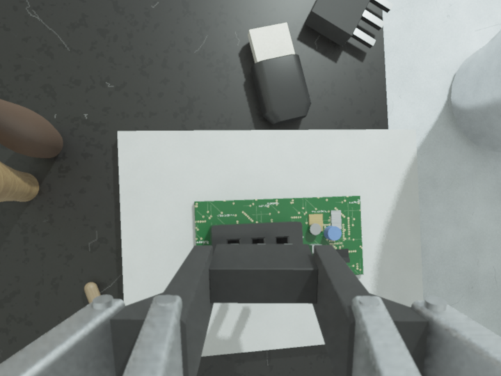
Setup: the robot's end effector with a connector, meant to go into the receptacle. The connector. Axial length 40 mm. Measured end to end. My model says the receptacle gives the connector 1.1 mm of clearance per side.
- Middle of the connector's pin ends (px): (261, 247)
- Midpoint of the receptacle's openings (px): (258, 245)
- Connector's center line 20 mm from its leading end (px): (262, 264)
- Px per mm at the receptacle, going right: 2.0
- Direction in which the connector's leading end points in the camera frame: [0.03, -0.23, 0.97]
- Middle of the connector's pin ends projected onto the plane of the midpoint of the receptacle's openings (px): (256, 245)
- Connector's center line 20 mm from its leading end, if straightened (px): (271, 251)

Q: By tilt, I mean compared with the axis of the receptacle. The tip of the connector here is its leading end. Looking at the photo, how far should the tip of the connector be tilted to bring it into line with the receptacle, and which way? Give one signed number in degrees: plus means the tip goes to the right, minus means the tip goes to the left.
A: -10°

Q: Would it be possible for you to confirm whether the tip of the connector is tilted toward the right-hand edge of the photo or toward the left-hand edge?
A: It is tilted toward the right-hand edge.

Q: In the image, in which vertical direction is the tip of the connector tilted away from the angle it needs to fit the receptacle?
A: Up
